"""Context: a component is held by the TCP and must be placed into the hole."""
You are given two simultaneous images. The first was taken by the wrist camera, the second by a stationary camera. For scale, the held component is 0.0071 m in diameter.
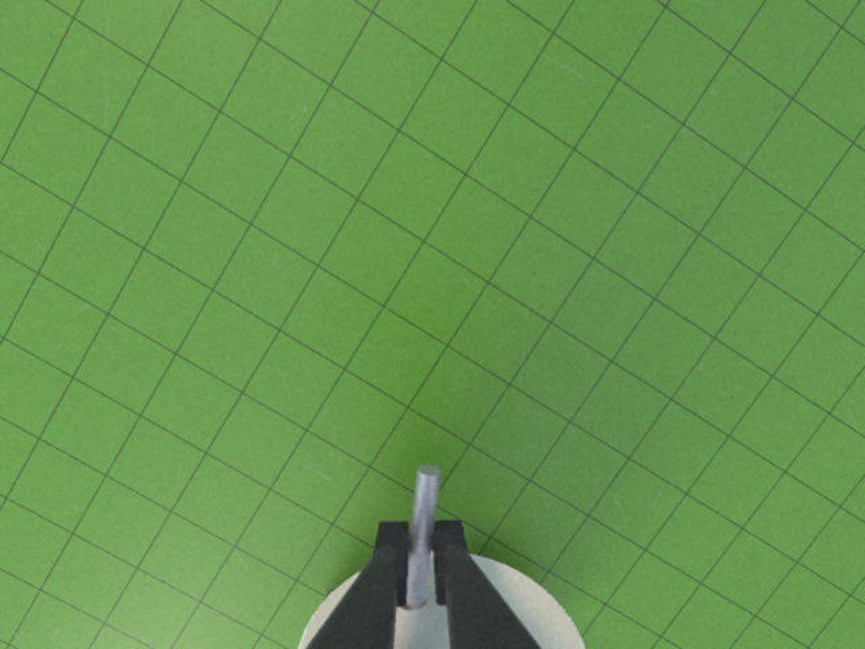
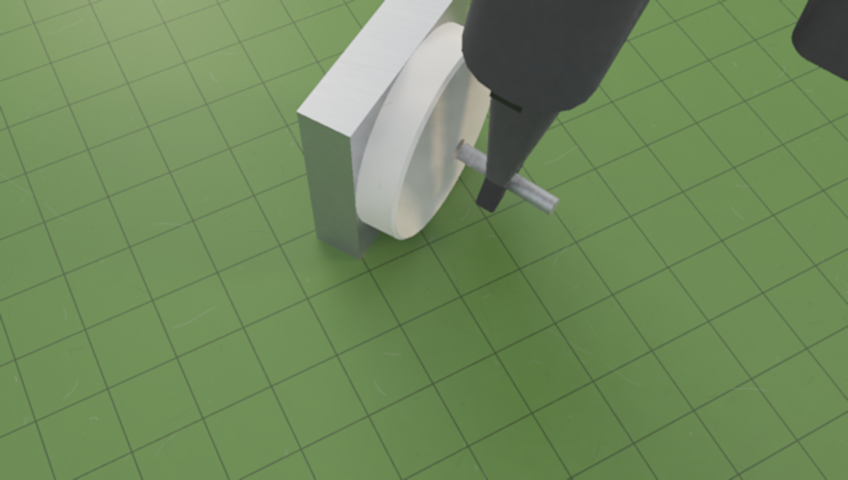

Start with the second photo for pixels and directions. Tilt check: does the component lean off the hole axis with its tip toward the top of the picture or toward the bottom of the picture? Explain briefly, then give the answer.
Tip at (462, 151)
30 mm back along its center line: (527, 190)
If it were straight, that would be at (532, 183)
The difference has a component of 8.4 px toward the bottom of the picture
At about 2.68 px/mm, that's 8.4 / 2.68 = 3.1 mm
Its back end leans asin(3.1 / 30) = 6° that way, so its tip points toward the top of the picture
=> Up
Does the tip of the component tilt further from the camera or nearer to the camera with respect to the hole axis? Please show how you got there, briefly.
If it were straight, the component would be seen about 77° from end-on
It's seen about 73° from end-on
Its back end leans 77 - 73 = 4° nearer to the camera, so its tip points further from the camera
=> Further
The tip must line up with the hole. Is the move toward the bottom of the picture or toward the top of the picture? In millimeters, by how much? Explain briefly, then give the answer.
Tip at (462, 151), hole at (458, 150)
Gap along the axis ≈ 2.0 mm
Pushed straight in, it lands at (457, 148)
Its miss has a component of 1.6 px toward the top of the picture
Scale that way ≈ 2.61 px/mm
Offset = 1.6 / 2.61 = 0.6 mm
=> Down, 0.6 mm
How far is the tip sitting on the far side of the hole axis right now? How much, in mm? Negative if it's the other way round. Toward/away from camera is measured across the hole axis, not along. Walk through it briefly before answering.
The second photo: tip at (462, 151), hole at (458, 150)
The first photo: tip at (413, 597), hole at (411, 598)
Let g be the gap along the axis, d the offset away from the second photo's camera, and s the offset downward in the second photo
s ≈ -0.6 mm
In the second photo it looks 1.4 mm out along the axis: 0.97 g + 0.24 d = 1.4
In the first photo it looks 0.7 mm across the axis (right is positive): -0.53 d + 0.85 s = 0.7
Solving: g = 2.0 mm, d = -2.3 mm
=> -2.3
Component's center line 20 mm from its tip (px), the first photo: (421, 537)
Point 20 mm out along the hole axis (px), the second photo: (504, 172)
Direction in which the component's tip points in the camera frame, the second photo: [-0.81, -0.52, 0.28]
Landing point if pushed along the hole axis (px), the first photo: (414, 603)
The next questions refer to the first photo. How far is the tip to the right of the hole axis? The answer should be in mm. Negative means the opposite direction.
0.7
